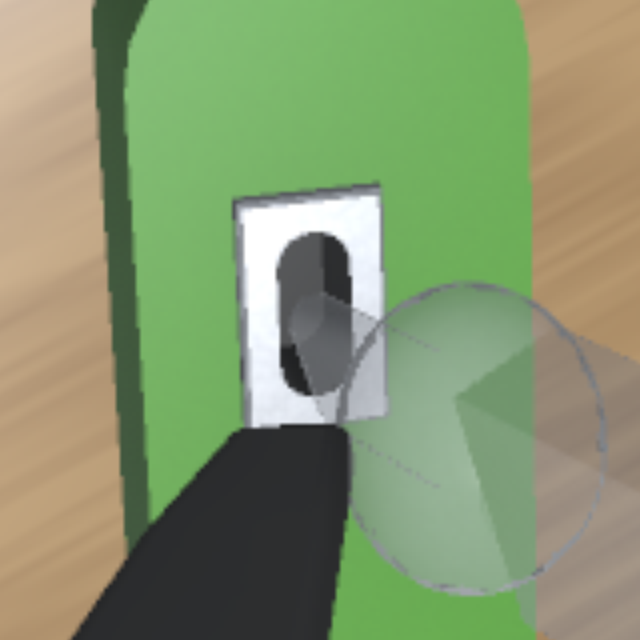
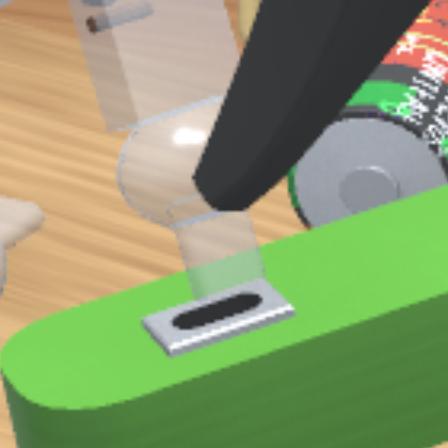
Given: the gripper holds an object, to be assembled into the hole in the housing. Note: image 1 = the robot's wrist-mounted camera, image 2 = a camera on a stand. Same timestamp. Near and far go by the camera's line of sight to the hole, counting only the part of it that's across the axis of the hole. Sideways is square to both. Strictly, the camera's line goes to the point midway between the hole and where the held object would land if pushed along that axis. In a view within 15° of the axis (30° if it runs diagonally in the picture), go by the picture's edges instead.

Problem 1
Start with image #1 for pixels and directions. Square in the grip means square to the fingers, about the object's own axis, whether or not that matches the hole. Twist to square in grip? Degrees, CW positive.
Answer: +17°
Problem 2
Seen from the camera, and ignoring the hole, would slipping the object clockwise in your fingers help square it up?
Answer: Yes
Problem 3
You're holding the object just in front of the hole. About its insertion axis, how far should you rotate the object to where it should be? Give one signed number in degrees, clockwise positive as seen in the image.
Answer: +17°
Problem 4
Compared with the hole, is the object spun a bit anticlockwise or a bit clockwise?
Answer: anticlockwise
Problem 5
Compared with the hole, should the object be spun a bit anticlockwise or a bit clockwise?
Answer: clockwise
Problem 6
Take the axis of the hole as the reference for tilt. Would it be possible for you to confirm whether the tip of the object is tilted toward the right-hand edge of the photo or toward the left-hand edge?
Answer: It is tilted toward the left-hand edge.
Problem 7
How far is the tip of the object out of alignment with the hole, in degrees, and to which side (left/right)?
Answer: 19 degrees, left
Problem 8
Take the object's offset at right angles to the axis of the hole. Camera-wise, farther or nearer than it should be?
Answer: Farther
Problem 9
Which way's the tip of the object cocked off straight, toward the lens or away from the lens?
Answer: Toward
